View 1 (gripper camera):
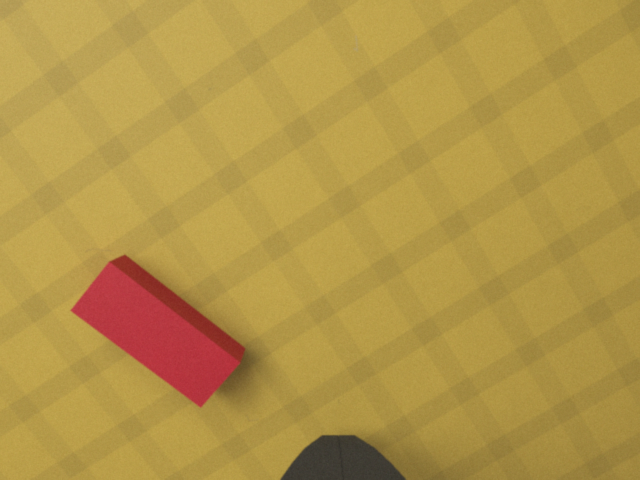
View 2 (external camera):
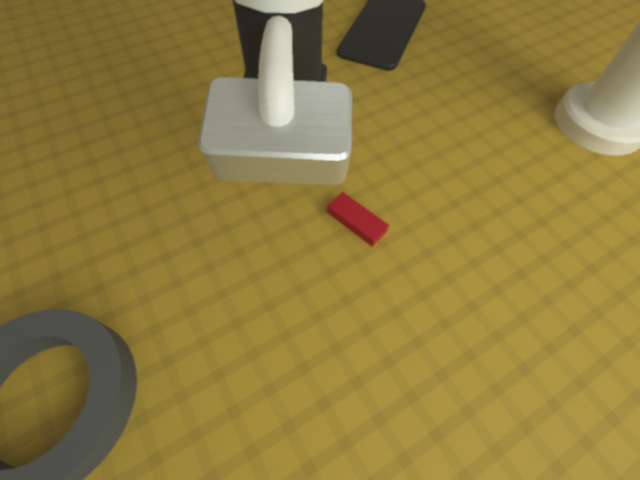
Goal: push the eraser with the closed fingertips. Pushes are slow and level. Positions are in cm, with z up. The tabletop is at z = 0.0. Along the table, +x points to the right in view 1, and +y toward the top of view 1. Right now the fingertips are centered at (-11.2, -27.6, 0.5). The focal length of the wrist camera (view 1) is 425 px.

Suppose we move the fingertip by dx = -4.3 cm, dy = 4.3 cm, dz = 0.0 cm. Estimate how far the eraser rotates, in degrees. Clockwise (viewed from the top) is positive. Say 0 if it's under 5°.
-15
